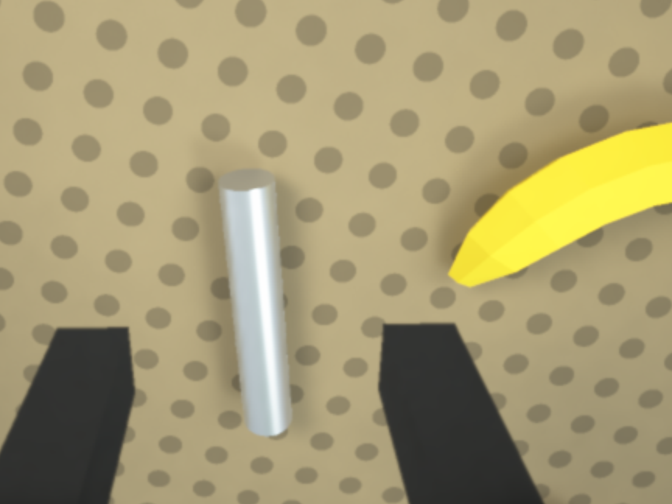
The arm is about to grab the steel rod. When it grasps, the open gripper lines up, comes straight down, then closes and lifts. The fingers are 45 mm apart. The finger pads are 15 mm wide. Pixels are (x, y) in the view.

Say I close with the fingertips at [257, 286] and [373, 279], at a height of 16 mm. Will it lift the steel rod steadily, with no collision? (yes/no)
no
